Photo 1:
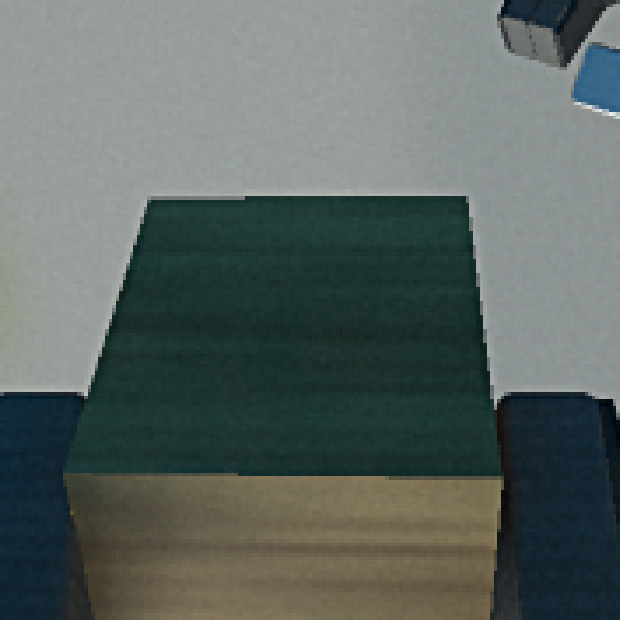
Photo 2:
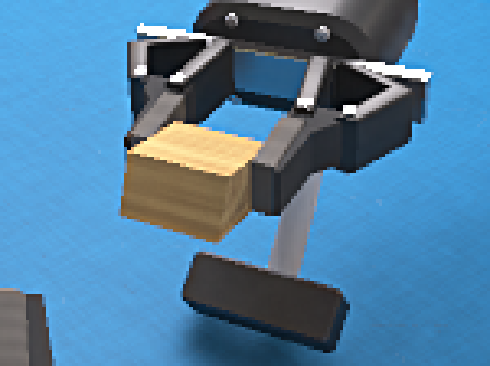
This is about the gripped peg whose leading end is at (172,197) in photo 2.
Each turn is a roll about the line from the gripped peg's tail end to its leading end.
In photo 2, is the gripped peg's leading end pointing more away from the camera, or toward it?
toward
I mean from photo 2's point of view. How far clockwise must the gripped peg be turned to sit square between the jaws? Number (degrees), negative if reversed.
-2.3
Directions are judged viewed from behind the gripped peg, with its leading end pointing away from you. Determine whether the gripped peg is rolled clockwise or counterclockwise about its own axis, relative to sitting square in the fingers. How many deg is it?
2.3° counterclockwise
